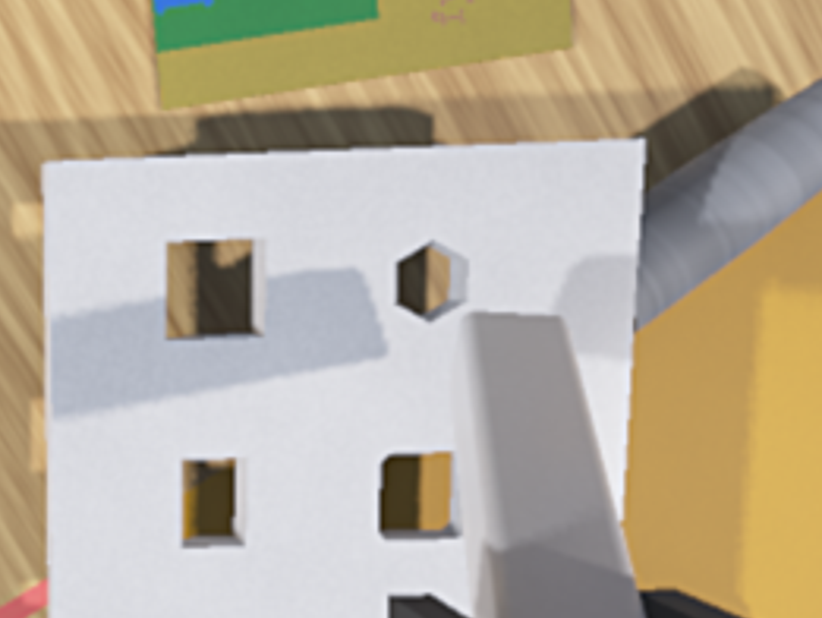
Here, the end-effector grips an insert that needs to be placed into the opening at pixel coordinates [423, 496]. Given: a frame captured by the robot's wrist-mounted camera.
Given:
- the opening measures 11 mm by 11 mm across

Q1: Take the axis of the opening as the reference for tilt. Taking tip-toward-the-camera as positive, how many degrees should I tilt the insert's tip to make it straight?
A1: 10 degrees
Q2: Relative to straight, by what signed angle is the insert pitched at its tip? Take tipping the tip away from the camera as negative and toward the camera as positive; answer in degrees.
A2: -10°
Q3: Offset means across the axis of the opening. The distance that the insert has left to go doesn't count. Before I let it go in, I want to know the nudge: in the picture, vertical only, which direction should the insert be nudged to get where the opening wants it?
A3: Down
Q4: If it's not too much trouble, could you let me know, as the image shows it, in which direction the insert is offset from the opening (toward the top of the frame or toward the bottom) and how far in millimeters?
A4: Toward the top of the frame, 18 mm
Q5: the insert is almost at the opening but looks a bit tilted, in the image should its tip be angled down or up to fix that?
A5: its tip should be angled down.
